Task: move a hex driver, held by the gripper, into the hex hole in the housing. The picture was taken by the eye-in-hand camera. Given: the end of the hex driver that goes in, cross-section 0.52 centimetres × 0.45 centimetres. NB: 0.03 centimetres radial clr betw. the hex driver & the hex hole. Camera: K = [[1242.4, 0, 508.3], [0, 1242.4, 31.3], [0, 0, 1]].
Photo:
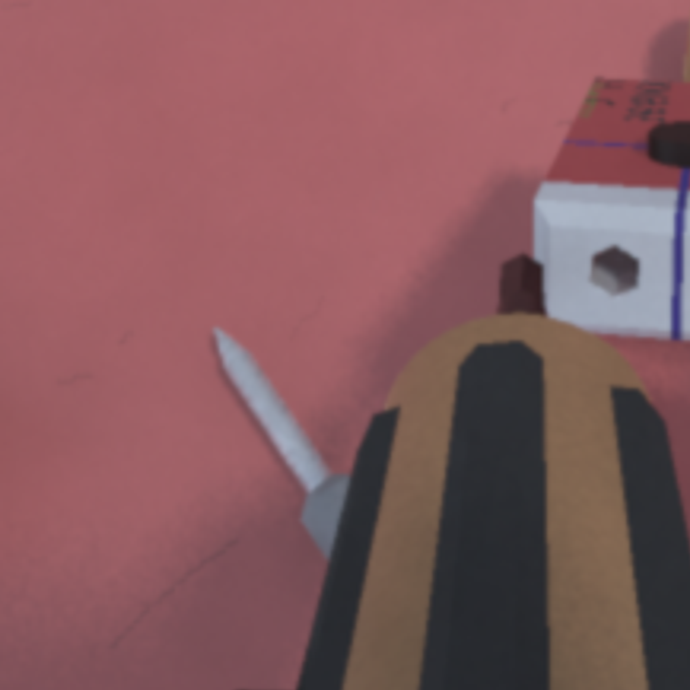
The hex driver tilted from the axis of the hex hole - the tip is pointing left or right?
left
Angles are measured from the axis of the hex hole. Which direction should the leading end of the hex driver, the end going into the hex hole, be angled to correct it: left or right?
right
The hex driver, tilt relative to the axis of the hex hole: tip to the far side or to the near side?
far side
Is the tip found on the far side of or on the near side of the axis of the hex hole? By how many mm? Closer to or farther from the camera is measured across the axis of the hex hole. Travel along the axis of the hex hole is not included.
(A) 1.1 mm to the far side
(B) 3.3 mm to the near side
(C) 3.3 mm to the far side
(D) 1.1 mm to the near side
C
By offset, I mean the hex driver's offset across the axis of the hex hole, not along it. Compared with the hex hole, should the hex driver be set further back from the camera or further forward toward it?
Further forward
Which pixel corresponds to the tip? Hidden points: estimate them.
[522, 274]
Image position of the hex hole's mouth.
[614, 271]
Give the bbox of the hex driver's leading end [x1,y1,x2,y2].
[500, 252, 543, 296]
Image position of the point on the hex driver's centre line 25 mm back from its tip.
[519, 392]
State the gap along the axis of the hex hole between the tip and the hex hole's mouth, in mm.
1.7
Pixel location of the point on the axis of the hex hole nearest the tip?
[612, 278]
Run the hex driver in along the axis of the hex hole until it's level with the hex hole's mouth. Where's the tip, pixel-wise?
[525, 268]
